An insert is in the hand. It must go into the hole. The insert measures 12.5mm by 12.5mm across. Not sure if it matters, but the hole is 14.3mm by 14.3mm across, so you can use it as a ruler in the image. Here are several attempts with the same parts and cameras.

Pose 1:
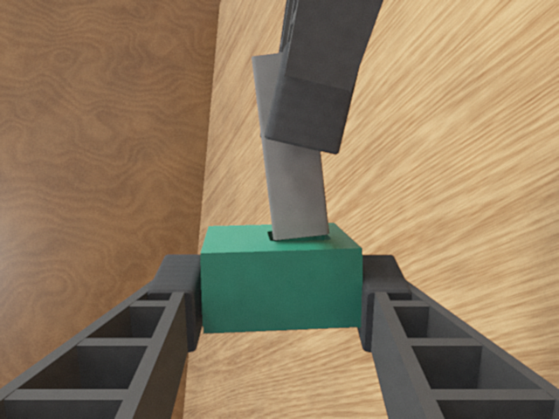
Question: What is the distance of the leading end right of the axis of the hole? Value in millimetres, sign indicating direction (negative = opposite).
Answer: +0.8

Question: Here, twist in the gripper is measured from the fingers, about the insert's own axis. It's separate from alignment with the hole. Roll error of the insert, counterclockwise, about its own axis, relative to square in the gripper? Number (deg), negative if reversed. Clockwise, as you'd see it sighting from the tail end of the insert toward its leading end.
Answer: -6

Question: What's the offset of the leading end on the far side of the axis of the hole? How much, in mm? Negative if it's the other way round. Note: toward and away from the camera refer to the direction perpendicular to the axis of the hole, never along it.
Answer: -4.4

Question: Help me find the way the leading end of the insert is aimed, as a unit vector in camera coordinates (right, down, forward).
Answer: [0.12, 0.98, 0.14]

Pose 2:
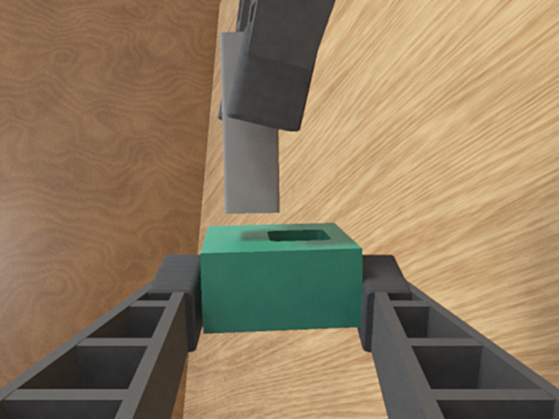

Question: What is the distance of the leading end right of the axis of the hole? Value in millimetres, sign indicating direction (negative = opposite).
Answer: -10.6

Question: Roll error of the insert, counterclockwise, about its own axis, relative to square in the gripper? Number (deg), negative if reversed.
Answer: -10

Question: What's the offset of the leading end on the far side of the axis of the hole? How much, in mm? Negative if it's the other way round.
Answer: -0.8

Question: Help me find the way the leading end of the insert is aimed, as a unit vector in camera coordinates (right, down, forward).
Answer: [0.02, 0.99, 0.12]

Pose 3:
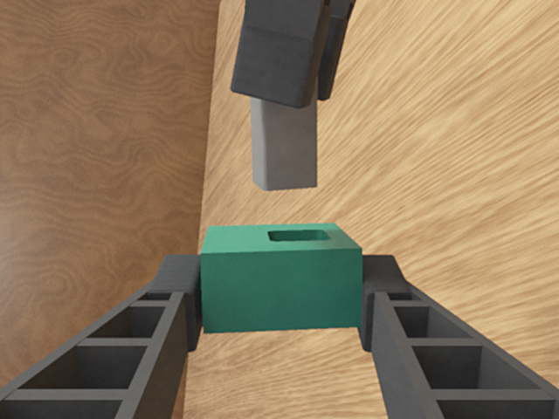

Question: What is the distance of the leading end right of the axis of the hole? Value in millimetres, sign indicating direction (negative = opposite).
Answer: -3.1

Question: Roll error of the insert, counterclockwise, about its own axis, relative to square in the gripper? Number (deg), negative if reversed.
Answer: +29

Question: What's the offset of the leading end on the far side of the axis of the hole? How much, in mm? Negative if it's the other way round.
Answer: -3.2

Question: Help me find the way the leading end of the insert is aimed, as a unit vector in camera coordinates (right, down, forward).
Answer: [0.02, 0.97, 0.24]

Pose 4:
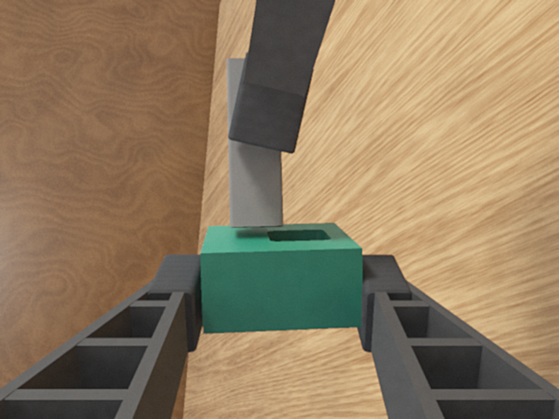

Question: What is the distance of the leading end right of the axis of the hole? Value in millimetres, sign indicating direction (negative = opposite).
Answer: -9.7

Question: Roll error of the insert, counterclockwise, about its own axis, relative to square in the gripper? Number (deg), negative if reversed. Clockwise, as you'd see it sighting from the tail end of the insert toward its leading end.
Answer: -5

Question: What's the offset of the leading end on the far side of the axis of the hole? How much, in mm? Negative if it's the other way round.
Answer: +2.1

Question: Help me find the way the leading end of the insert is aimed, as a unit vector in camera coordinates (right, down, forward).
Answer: [0.03, 1.00, -0.05]

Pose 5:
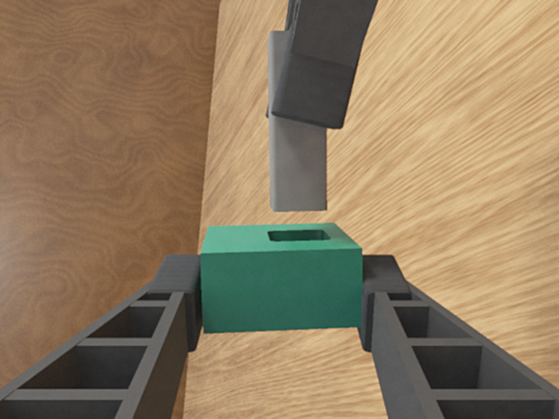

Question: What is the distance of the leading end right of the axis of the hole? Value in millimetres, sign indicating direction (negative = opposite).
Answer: 0.0

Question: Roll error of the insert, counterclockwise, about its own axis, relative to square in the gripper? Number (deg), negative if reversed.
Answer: 0

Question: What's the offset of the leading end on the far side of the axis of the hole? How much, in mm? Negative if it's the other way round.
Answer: 0.0

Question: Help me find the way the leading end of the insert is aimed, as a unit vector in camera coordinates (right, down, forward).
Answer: [0.01, 0.99, 0.14]

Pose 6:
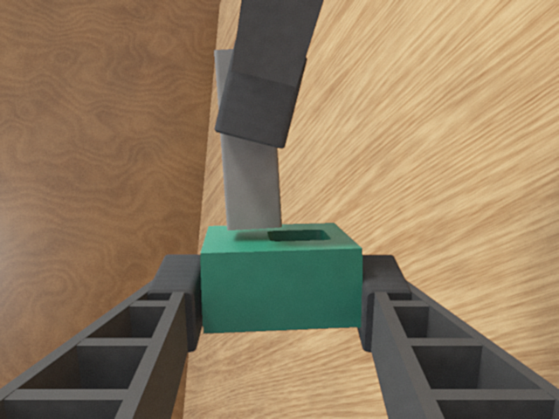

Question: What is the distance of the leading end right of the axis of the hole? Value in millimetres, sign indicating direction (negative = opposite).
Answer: -10.1

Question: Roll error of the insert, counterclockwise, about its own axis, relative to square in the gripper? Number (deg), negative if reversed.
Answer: 0

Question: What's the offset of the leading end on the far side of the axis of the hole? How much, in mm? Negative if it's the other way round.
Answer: -0.9

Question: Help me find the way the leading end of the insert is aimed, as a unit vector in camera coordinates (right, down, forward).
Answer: [0.06, 0.99, 0.14]

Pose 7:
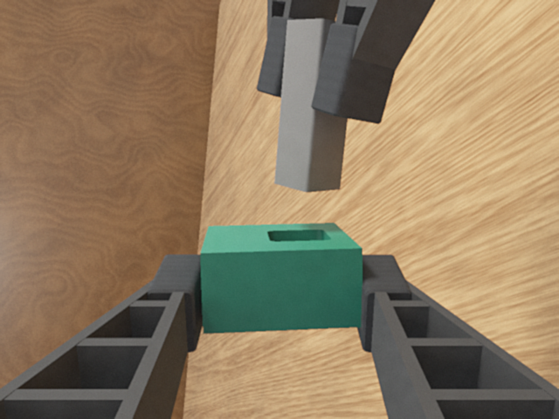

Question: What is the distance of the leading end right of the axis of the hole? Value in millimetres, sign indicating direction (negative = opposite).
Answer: +2.4

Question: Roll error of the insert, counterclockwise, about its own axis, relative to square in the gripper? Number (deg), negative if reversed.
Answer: +8

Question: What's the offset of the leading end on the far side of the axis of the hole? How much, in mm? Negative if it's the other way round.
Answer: +10.0

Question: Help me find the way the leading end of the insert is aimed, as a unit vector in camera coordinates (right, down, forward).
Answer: [-0.08, 0.97, 0.22]
